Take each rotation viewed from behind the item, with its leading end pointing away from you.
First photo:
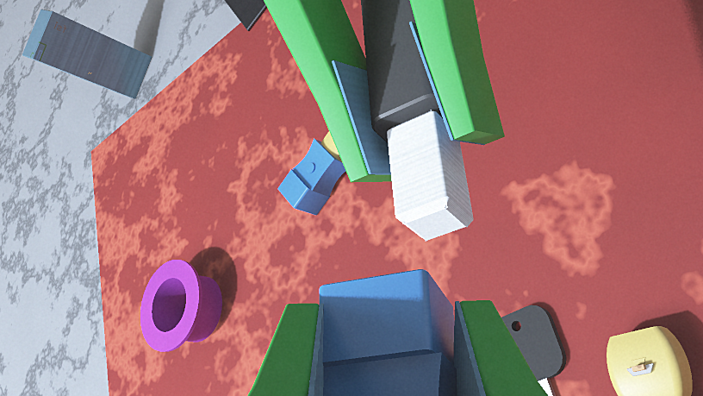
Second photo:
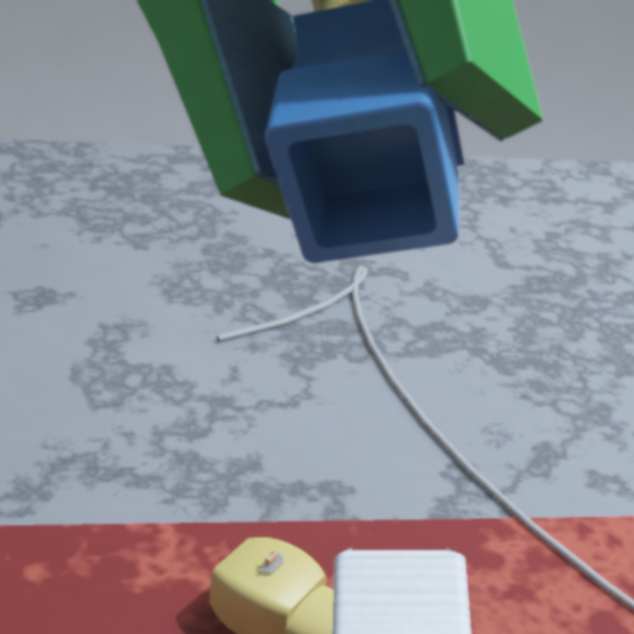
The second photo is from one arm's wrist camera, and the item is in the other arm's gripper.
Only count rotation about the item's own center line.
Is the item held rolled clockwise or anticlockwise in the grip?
anticlockwise

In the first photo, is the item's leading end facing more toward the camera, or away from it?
away
